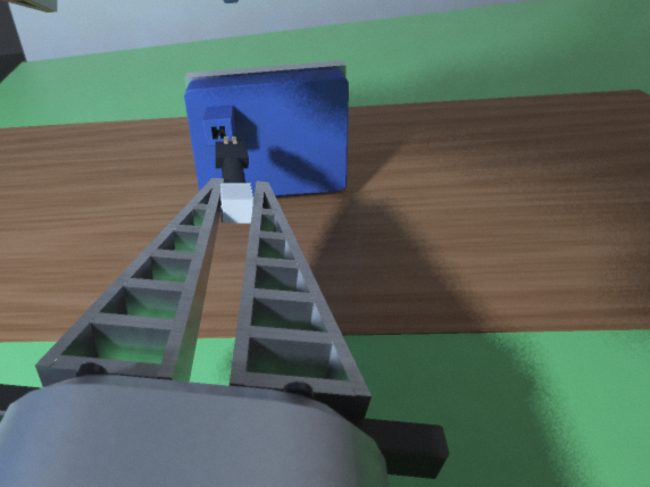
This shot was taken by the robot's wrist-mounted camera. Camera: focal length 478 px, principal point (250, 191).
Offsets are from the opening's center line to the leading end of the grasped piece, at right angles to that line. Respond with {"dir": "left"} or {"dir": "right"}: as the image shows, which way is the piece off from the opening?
{"dir": "right"}
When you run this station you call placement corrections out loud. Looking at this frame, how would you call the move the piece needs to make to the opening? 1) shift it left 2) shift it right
1
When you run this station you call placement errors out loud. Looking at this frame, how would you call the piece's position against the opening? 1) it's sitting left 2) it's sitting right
2
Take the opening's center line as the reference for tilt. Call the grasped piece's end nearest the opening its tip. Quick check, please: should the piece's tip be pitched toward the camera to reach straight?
Yes
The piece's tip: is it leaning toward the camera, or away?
away
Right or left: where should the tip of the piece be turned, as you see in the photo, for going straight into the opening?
right
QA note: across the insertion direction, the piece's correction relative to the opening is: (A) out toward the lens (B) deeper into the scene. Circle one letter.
B
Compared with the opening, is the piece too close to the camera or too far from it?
Too close
